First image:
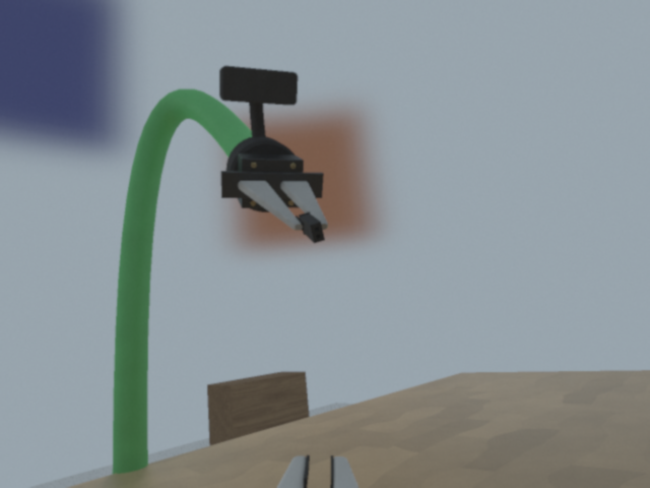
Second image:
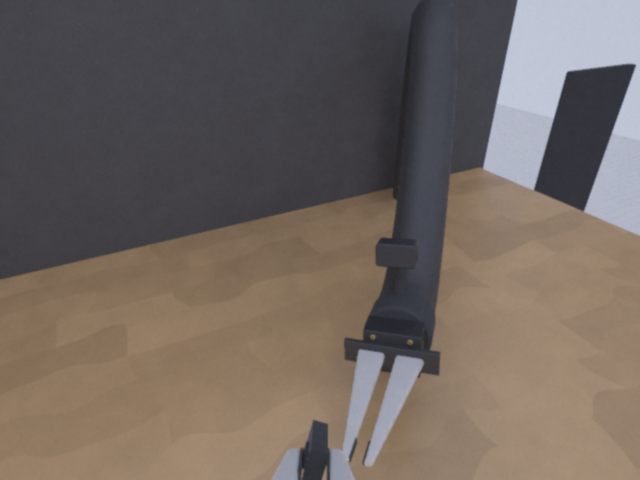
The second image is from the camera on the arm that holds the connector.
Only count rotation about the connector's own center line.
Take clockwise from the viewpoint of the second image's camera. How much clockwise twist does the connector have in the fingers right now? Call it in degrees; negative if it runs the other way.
15.9
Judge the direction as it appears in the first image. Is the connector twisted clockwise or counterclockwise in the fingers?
counterclockwise
